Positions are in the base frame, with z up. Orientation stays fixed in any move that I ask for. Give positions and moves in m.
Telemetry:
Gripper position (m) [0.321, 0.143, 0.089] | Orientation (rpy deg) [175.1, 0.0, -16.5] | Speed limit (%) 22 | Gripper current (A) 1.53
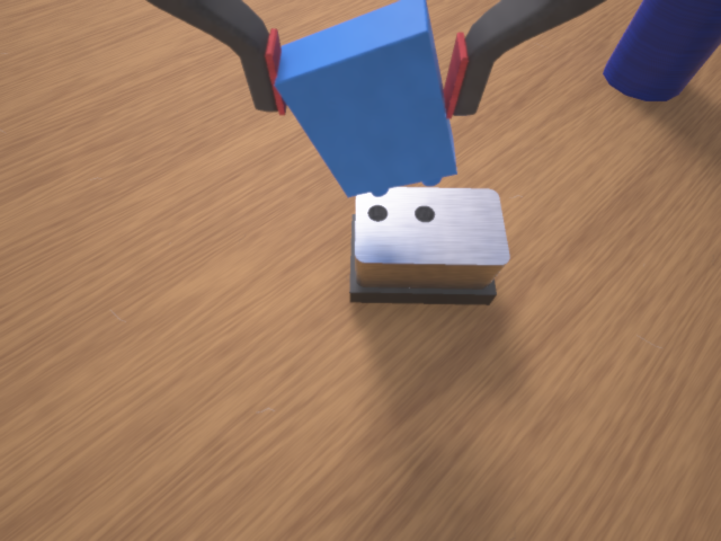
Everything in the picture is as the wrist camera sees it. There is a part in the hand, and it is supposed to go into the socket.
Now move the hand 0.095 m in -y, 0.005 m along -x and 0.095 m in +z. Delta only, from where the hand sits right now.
[-0.005, -0.095, 0.095]
